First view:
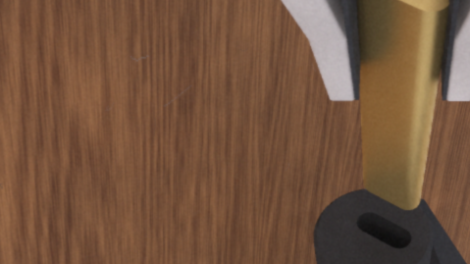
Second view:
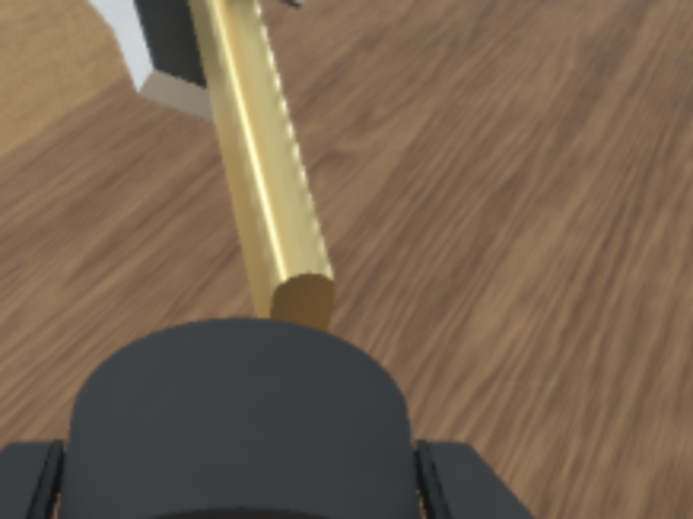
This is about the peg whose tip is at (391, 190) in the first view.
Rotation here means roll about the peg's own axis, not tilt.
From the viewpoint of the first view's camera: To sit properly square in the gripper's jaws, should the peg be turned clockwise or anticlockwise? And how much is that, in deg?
30° anticlockwise
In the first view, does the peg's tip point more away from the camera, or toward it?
away
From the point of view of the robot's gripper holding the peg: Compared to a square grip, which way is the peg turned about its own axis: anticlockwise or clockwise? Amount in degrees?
30° clockwise
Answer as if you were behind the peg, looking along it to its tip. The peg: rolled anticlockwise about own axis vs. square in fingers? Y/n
no
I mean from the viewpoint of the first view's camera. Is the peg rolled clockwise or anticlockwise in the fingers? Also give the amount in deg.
30° clockwise
